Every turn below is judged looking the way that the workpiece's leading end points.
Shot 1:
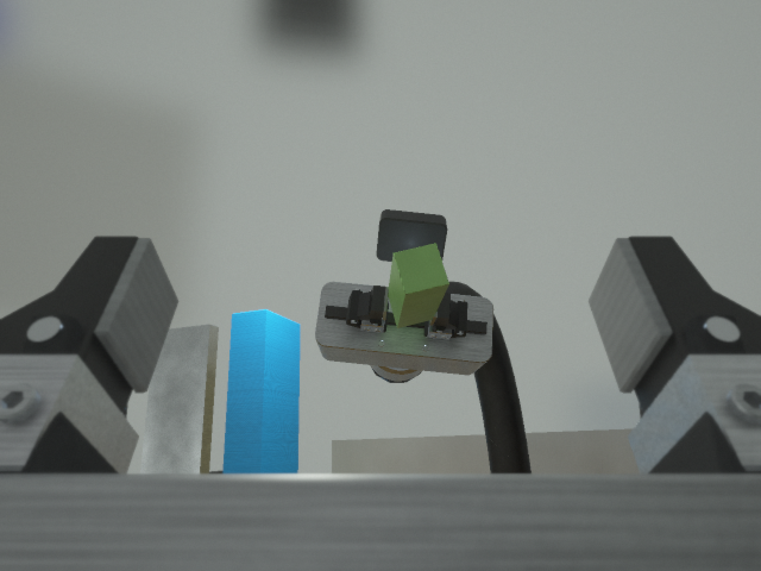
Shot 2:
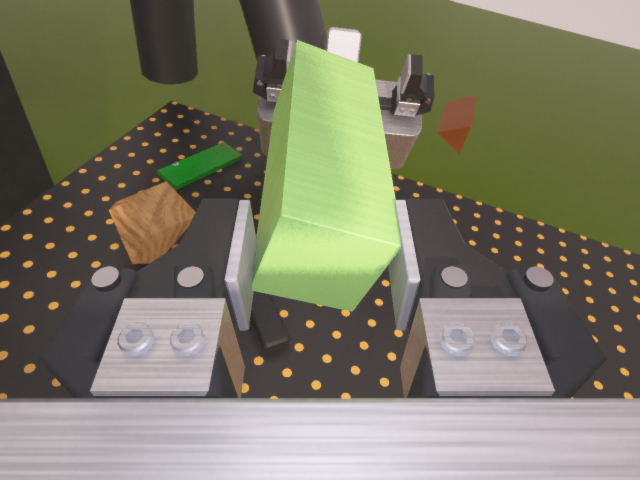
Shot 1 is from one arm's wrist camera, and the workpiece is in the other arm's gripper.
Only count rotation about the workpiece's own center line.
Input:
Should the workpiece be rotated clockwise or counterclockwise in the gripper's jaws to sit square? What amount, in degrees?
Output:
20.5° counterclockwise

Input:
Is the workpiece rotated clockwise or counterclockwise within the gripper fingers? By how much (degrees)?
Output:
20.5° clockwise
